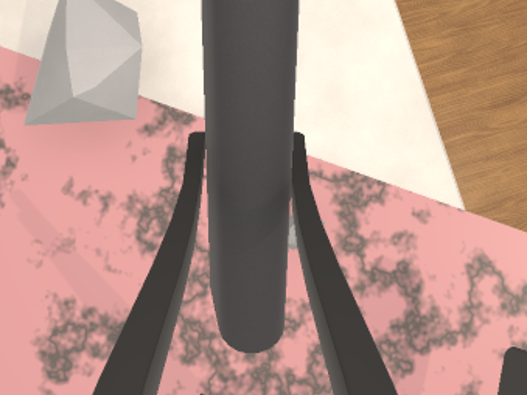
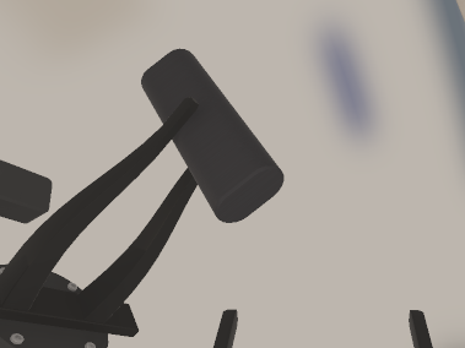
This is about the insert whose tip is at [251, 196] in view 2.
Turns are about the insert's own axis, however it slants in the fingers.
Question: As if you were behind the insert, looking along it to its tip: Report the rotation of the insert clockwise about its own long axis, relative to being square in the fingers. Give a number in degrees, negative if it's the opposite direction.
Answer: -13

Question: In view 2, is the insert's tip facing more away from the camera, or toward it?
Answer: toward

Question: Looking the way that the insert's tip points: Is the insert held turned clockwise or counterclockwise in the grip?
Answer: counterclockwise

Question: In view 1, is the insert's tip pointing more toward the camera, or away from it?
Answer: away

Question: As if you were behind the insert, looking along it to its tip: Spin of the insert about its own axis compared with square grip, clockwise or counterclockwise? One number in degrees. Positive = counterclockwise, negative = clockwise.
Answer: 13
